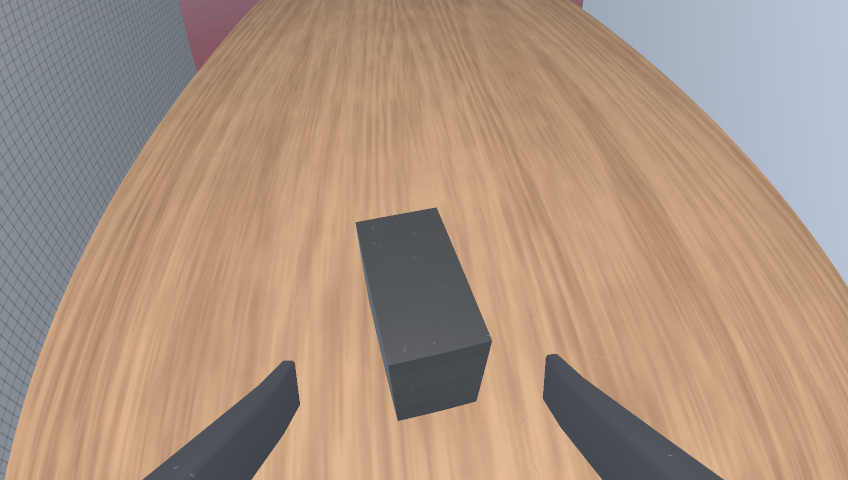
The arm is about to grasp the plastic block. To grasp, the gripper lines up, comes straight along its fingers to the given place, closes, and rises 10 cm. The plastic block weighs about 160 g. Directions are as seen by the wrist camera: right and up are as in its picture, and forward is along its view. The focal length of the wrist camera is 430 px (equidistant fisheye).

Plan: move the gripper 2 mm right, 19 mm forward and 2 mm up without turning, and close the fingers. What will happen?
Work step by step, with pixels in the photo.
Open fingertips: (316, 361) and (535, 355)
Their height above the table: 63 mm
Way in: clear.
Between the pads: nothing. They close 3 mm short of it.
Answer: The fingers miss it, and close on air.
